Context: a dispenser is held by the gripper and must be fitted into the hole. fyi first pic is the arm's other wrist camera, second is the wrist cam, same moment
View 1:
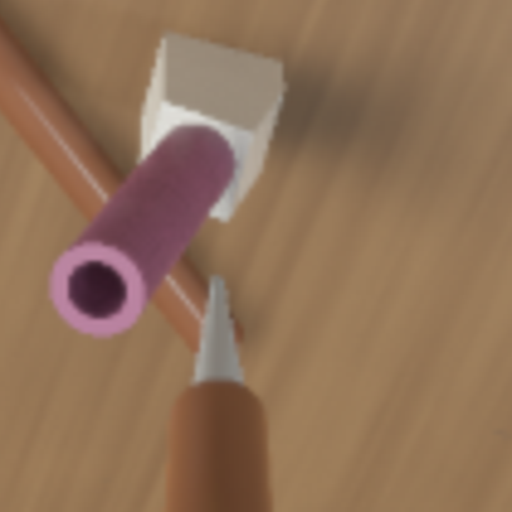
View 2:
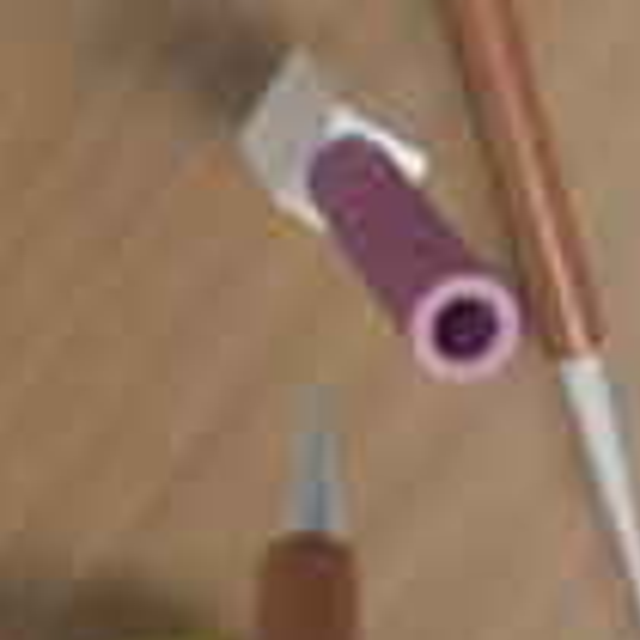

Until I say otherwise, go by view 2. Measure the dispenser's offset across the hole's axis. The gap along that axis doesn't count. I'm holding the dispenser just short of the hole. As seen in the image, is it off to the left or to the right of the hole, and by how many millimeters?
To the left, 18.5 mm
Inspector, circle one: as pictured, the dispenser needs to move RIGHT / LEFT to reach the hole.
Right
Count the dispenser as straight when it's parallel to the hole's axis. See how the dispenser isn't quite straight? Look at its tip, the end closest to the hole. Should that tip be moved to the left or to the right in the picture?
Left
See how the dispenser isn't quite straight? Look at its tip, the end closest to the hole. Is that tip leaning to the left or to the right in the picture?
Right
